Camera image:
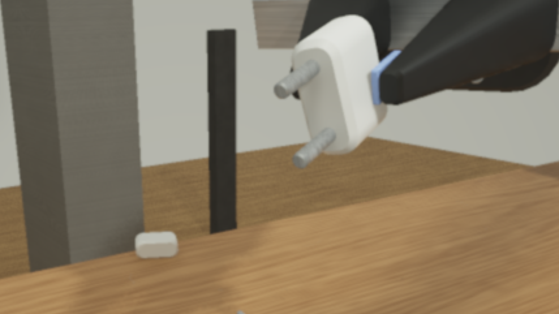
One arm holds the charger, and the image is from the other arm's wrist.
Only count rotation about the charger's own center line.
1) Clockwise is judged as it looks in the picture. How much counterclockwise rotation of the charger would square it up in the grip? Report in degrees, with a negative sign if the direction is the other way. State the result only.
-9.7
